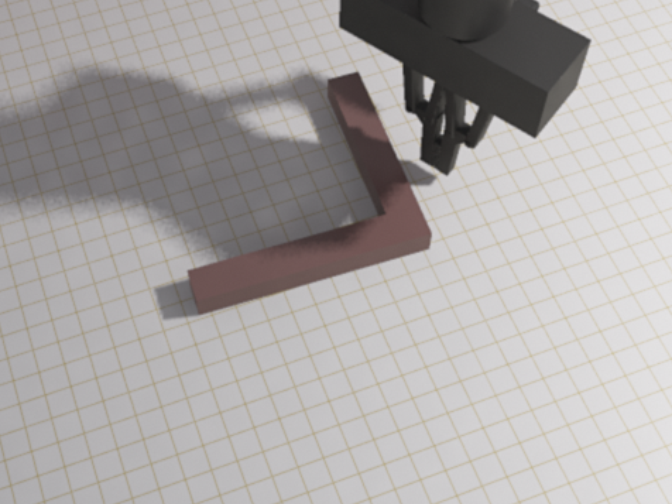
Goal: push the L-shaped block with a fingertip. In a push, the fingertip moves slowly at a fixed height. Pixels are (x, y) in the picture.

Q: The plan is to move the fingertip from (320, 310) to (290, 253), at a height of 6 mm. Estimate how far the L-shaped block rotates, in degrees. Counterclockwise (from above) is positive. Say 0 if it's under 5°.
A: -16
